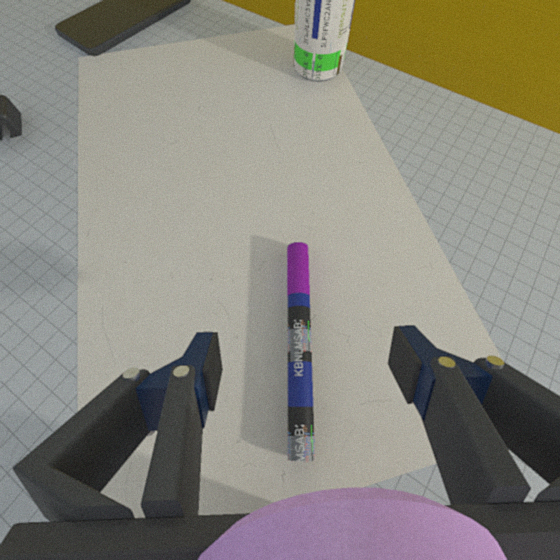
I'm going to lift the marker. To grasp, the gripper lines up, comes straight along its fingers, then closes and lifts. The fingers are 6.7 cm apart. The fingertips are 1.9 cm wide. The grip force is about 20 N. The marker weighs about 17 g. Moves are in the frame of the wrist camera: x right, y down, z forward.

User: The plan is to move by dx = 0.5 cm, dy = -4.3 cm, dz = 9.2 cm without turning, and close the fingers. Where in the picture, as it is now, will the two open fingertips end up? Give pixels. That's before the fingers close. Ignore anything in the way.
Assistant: (253, 258) and (348, 256)

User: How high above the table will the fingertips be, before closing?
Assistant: 2.2 cm

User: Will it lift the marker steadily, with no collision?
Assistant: No.

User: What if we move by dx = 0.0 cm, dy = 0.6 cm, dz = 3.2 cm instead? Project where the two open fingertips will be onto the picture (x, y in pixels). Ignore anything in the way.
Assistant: (232, 348) and (366, 343)

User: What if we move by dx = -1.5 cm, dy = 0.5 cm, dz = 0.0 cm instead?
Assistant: (183, 363) and (353, 357)

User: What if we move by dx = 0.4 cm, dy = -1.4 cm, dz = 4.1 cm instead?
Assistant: (244, 305) and (370, 302)

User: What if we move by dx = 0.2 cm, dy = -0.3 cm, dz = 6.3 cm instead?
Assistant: (243, 320) and (354, 317)

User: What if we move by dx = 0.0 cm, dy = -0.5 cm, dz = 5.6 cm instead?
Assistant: (239, 320) and (355, 316)

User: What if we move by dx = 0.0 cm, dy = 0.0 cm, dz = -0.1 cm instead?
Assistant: (219, 351) and (391, 346)

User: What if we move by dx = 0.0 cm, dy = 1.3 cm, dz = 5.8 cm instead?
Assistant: (239, 350) and (353, 346)

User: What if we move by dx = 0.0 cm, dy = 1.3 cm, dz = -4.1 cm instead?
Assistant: (189, 441) and (447, 431)
